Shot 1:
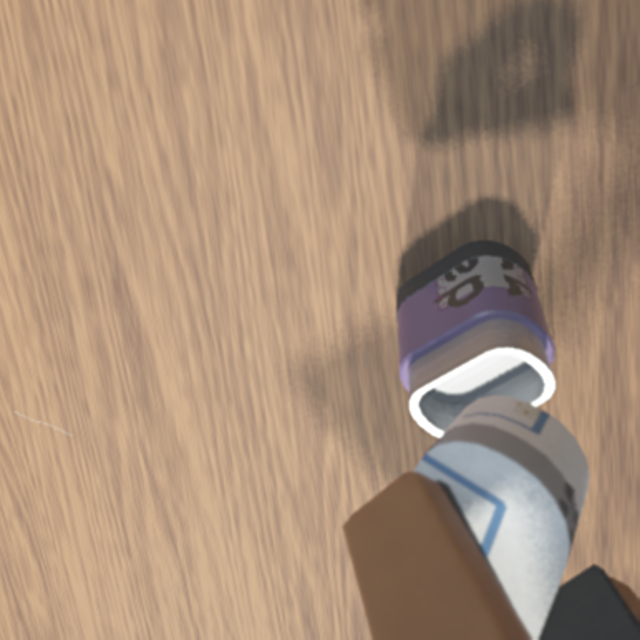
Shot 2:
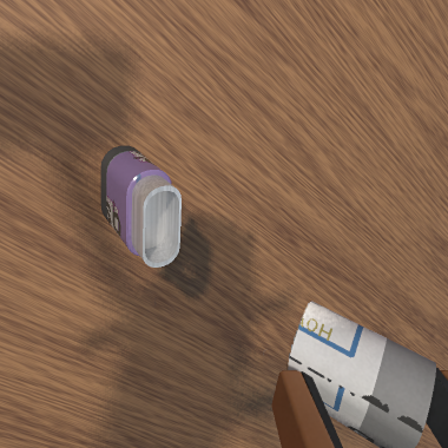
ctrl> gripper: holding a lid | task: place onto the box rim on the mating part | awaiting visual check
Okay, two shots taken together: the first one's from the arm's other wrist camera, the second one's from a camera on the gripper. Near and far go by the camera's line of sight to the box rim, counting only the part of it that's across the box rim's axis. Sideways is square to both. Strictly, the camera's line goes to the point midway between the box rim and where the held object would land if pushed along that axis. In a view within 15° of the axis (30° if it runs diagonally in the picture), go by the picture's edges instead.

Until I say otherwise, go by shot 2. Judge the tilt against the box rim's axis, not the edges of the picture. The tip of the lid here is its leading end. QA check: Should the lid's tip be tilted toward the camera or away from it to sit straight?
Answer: The tip should be tilted 25° away from the camera.

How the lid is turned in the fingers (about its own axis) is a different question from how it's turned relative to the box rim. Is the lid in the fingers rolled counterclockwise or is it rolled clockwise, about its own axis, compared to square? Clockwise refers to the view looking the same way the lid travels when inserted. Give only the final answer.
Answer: Counterclockwise

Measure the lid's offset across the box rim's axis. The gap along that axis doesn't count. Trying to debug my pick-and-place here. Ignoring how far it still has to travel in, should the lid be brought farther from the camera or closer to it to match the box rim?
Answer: Closer

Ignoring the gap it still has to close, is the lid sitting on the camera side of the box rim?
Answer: No

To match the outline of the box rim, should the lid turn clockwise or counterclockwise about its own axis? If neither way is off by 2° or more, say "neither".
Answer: Clockwise

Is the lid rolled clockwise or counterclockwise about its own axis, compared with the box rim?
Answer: Counterclockwise

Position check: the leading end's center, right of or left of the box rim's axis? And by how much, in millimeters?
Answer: 4.9 mm right

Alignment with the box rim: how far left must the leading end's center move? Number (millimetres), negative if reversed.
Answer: 4.9

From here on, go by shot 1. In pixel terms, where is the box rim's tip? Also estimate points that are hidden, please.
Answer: x=479, y=396

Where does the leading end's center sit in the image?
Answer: x=500, y=505

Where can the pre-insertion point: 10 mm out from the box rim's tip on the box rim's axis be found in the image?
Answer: x=484, y=428

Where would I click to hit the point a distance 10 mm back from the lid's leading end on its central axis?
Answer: x=488, y=527

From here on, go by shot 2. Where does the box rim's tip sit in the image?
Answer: x=162, y=227

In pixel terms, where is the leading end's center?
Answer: x=299, y=346

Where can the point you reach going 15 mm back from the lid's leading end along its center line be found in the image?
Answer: x=355, y=378

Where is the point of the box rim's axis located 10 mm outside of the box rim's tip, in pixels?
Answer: x=174, y=240

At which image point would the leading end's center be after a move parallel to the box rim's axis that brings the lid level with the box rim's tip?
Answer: x=201, y=250

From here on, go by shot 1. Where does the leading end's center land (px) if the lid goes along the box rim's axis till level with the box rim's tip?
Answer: x=466, y=312
